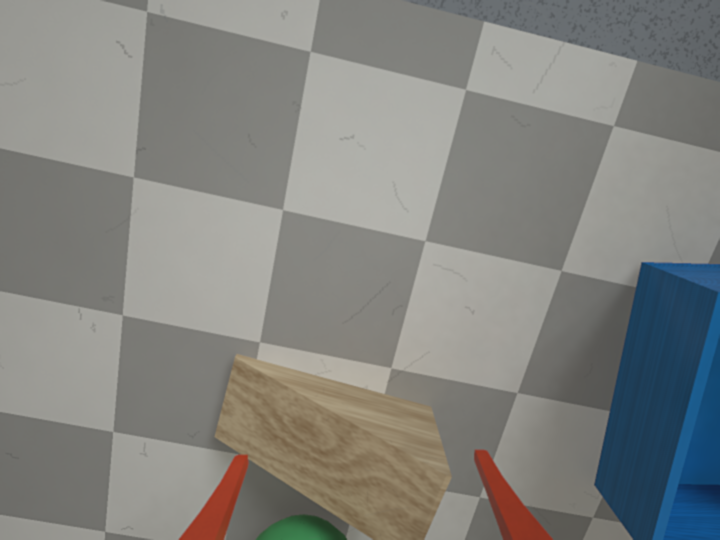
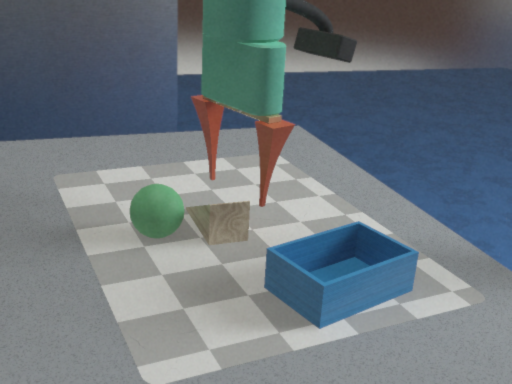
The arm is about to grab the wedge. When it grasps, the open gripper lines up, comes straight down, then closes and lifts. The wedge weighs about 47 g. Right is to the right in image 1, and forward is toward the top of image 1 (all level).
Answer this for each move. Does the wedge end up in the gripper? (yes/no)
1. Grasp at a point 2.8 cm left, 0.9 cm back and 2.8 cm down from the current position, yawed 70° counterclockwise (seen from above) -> yes
